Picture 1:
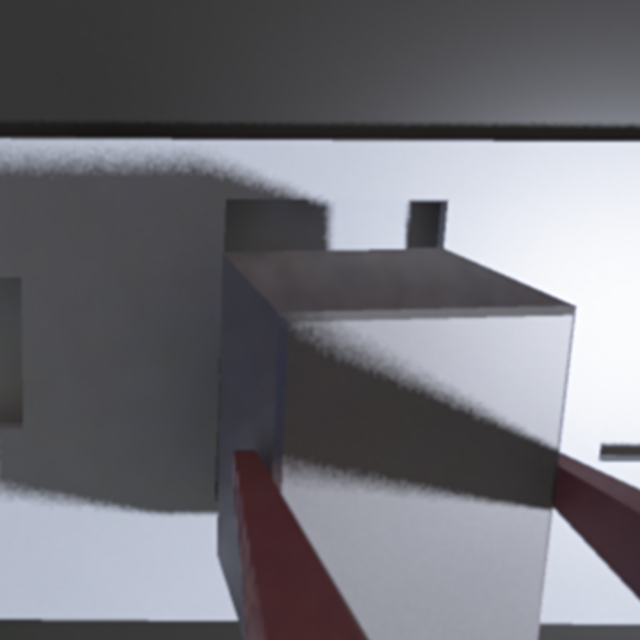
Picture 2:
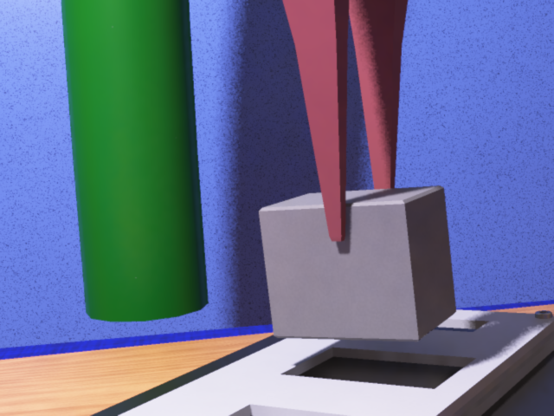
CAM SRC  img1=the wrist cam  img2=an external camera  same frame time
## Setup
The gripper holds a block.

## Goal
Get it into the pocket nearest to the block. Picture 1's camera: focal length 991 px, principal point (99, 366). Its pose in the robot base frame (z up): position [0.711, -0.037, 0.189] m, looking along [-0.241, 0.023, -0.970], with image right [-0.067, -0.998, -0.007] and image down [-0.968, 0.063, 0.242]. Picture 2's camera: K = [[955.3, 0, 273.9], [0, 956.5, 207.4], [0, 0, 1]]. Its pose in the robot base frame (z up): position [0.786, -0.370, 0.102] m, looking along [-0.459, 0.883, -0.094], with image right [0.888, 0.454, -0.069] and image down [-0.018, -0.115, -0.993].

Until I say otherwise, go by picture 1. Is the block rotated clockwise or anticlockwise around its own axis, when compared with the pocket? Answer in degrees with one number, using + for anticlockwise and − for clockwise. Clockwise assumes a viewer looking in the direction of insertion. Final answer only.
+1

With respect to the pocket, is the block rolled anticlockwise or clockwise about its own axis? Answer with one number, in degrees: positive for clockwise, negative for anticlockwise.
-1

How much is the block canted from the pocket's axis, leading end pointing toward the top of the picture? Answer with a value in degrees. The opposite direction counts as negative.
+2

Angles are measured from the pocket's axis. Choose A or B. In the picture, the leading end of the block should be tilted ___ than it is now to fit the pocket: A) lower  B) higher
A

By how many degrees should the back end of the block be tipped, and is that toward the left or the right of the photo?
2°, toward the left.

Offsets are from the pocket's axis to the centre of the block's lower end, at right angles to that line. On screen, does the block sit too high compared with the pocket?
No

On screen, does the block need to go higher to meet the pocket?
Yes
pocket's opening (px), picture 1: (327, 356)
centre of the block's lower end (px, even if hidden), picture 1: (323, 405)
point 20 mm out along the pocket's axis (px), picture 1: (354, 385)
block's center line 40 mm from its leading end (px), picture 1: (401, 502)
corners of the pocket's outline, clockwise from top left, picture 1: (225, 199), (448, 200), (421, 503), (214, 501)
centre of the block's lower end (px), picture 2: (365, 326)
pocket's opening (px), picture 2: (378, 366)
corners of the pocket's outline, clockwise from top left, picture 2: (279, 374), (332, 347), (476, 357), (434, 389)
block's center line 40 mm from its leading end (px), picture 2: (353, 211)
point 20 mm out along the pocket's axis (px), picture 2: (375, 308)
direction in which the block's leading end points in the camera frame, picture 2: [0.12, 0.99, 0.11]
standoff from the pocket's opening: 12.8 mm
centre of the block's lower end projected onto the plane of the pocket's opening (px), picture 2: (368, 362)
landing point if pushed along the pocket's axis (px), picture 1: (308, 385)

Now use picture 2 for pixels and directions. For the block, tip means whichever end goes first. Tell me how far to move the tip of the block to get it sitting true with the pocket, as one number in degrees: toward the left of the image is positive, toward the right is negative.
3°

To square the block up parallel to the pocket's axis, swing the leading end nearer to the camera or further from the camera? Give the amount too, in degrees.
nearer, 1°

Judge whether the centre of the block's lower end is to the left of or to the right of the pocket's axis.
left

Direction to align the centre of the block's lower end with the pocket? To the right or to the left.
right
